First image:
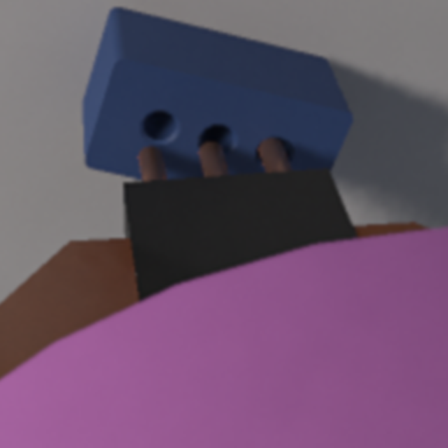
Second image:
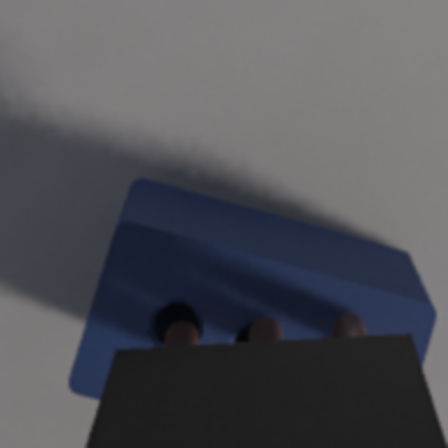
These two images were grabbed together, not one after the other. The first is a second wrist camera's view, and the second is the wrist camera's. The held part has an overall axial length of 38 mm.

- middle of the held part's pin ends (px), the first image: (210, 152)
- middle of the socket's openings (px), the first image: (217, 140)
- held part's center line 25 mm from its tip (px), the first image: (240, 261)
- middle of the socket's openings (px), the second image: (255, 348)
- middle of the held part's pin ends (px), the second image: (265, 333)
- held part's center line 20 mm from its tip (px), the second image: (266, 433)
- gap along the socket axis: 0.4 mm
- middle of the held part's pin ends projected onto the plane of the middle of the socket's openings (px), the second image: (265, 332)
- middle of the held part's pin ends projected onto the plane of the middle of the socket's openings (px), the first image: (210, 150)
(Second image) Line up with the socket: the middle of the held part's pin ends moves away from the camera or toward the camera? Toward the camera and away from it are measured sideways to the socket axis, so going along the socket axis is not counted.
away
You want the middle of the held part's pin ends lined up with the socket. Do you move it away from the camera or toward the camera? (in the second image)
away
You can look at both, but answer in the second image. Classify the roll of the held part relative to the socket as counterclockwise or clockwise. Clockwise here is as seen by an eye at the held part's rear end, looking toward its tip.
counterclockwise
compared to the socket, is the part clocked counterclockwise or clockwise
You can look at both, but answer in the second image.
counterclockwise
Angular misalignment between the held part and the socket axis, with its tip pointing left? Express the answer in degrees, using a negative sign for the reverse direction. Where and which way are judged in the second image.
-1.4
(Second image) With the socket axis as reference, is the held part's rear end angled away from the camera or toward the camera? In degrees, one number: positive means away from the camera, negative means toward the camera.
+0.2
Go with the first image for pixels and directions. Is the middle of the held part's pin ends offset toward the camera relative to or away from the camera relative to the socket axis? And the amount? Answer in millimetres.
away, 1.2 mm
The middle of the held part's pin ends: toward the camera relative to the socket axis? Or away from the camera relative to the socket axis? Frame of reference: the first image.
away
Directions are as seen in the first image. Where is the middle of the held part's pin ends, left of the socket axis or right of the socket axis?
left
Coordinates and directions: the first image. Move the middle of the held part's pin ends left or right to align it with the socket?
right
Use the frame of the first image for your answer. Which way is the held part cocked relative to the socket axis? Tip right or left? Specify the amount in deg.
left, 1.4°
